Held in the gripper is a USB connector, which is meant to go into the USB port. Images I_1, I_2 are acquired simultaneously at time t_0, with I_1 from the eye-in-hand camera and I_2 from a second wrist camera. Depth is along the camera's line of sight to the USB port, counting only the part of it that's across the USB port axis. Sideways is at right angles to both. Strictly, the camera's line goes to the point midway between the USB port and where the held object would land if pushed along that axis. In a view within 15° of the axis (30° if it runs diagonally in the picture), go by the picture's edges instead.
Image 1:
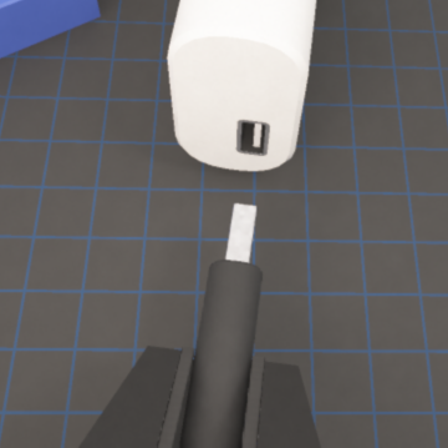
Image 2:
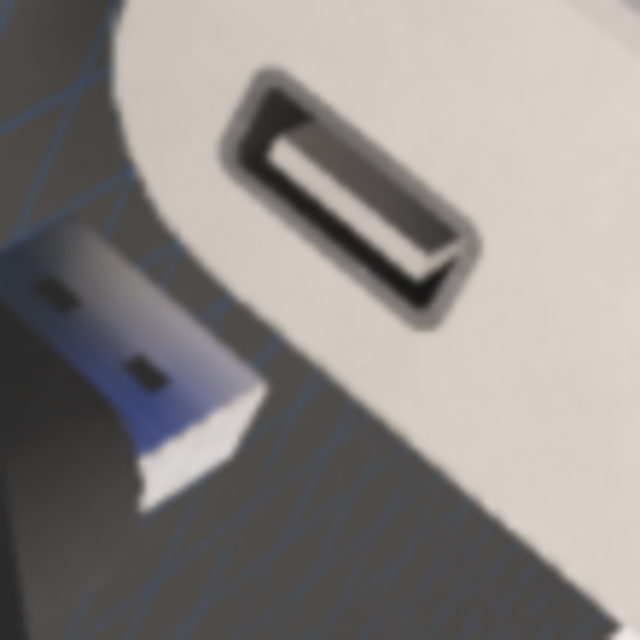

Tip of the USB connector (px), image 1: [244, 216]
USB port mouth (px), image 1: [252, 138]
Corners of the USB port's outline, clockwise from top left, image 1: [241, 121], [265, 124], [263, 153], [240, 151]
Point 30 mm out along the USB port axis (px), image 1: [232, 272]
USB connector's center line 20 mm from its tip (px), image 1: [230, 315]
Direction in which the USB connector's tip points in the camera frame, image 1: [0.11, -0.84, 0.53]
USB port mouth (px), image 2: [347, 197]
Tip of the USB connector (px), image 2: [150, 332]
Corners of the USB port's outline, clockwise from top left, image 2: [271, 80], [468, 239], [424, 317], [230, 158]
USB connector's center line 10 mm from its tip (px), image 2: [25, 404]
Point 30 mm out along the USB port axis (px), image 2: [1, 391]
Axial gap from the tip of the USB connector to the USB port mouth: 19 mm
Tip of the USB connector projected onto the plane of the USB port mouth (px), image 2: [351, 218]
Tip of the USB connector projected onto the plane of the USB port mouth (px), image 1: [256, 137]

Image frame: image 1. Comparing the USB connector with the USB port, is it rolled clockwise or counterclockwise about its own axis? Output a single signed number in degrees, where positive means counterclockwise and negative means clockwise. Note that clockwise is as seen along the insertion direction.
0

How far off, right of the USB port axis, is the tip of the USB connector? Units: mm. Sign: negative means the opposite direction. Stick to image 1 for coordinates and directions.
1

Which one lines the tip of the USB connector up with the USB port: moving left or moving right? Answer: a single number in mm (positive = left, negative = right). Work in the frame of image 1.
1

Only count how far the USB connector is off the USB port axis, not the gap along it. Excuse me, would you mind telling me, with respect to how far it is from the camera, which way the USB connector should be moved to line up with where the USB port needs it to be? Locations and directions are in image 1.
Farther from the camera

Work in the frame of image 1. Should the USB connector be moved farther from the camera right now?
Yes
